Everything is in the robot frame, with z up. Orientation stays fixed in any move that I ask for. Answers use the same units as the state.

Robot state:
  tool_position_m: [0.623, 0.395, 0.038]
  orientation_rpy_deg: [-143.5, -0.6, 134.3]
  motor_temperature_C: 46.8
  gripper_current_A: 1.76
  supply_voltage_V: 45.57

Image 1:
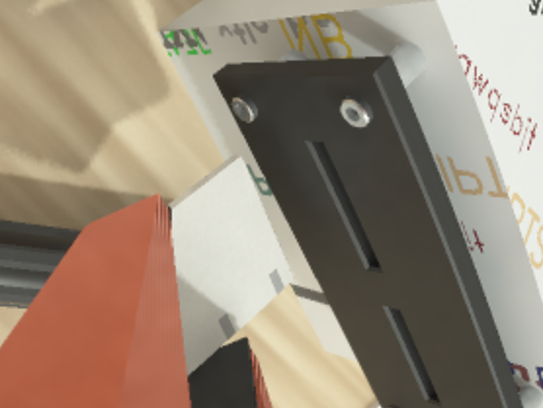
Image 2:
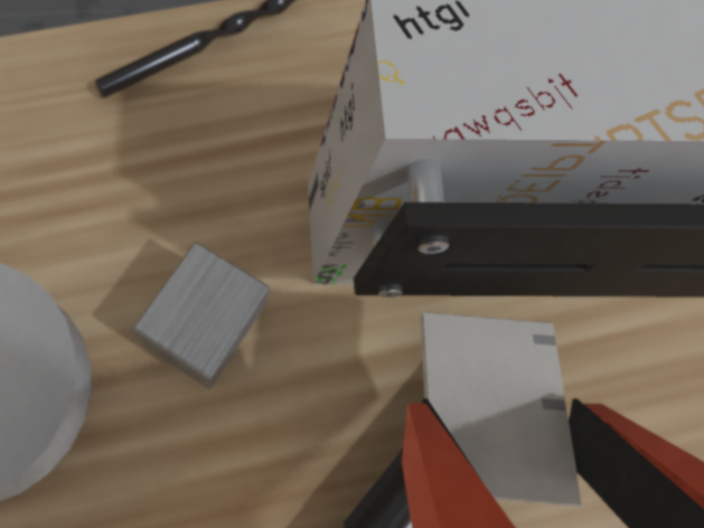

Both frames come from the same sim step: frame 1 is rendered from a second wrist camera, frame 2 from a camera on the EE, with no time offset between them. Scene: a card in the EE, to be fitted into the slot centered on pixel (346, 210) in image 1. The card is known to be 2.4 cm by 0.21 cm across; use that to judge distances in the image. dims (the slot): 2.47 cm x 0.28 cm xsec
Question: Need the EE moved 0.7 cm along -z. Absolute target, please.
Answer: [0.623, 0.395, 0.031]
